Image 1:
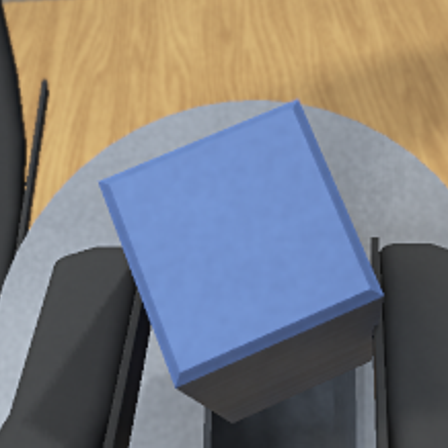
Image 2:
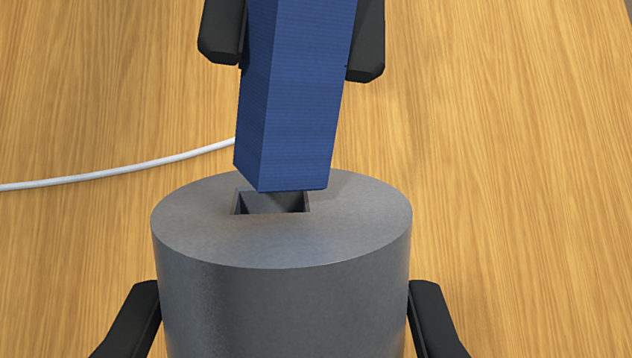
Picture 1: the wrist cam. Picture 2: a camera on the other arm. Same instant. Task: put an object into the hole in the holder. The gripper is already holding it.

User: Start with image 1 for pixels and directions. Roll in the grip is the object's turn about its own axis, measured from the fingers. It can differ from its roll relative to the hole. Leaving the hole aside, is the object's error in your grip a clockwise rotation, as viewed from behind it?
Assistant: No
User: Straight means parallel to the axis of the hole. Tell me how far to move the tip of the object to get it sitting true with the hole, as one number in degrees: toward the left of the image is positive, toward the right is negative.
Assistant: 8°
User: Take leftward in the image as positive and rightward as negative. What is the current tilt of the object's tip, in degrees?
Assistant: -8°
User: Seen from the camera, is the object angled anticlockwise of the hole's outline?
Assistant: Yes
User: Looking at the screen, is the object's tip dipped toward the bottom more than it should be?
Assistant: Yes
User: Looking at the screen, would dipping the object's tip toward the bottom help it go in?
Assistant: No
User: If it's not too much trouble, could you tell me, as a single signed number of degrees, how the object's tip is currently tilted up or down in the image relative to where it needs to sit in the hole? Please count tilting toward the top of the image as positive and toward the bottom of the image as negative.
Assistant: -2°
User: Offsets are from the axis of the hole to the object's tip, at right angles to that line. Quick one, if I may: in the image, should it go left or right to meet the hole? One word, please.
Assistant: right
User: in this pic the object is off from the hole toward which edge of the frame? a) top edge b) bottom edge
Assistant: a
